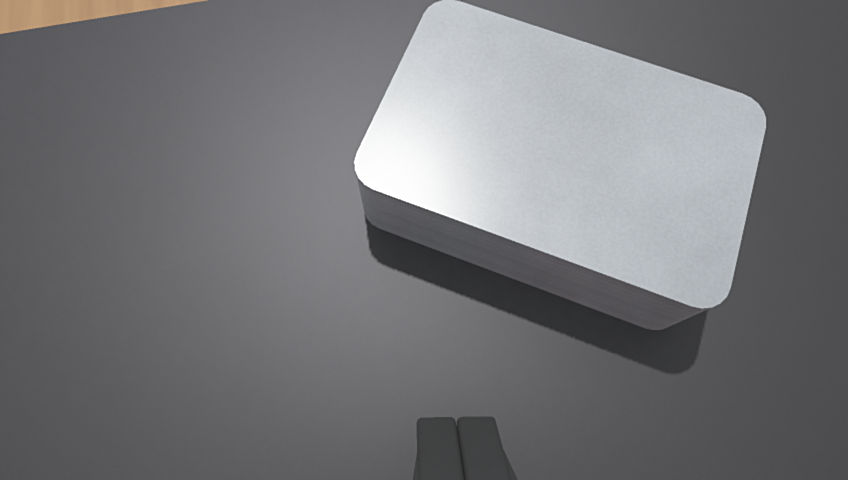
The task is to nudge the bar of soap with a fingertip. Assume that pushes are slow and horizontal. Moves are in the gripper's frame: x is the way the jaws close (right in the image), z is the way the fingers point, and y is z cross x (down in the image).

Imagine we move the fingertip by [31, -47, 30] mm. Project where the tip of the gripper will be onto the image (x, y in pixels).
[563, 218]

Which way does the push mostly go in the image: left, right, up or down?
up

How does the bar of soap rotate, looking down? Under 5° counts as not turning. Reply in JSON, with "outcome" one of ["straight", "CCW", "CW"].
{"outcome": "CCW"}

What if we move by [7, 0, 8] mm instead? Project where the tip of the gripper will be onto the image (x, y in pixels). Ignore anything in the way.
[481, 423]
